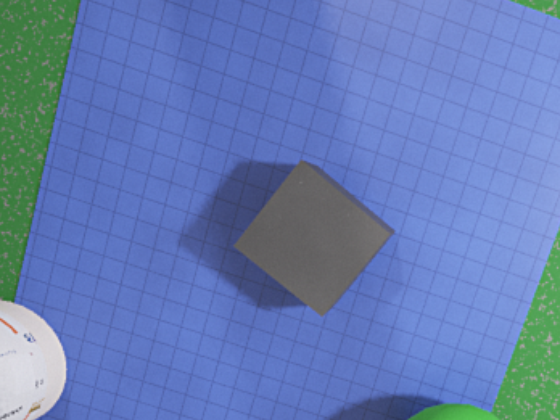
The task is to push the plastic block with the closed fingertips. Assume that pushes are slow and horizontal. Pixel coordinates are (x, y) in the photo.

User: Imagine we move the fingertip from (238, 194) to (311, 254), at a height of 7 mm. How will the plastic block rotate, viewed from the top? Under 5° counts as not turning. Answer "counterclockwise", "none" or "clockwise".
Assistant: counterclockwise
